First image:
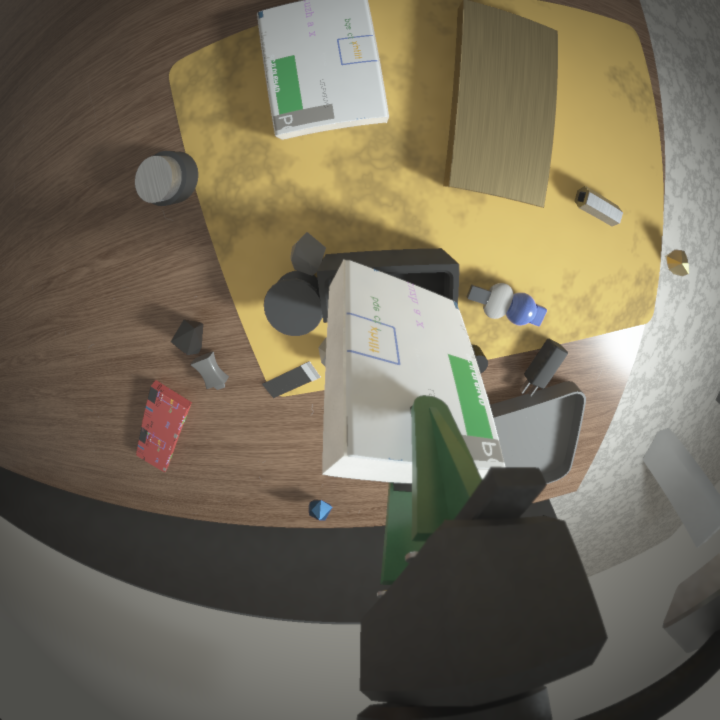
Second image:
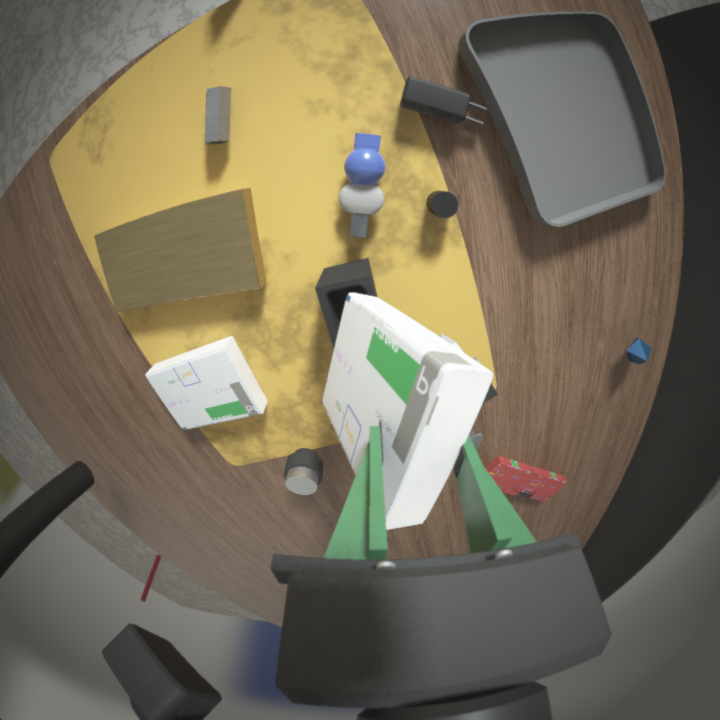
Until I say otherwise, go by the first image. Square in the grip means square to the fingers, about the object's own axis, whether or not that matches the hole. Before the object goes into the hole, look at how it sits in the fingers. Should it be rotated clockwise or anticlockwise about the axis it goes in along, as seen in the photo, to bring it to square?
It should be rotated anticlockwise.
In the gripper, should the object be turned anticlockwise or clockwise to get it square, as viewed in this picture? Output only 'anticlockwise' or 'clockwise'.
anticlockwise
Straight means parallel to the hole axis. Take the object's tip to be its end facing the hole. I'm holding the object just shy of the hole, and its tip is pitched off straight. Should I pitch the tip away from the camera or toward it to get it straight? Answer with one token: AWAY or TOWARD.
AWAY
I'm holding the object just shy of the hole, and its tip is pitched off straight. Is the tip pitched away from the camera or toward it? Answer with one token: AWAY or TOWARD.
TOWARD
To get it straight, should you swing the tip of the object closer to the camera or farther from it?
farther
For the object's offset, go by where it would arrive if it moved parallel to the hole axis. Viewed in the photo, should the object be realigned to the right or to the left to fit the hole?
Left
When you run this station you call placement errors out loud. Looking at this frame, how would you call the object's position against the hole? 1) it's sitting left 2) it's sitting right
2
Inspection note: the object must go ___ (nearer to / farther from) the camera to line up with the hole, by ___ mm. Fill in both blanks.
Farther from, 4.0 mm
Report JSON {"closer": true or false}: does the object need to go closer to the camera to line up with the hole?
{"closer": false}
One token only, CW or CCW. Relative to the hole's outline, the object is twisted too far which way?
CW
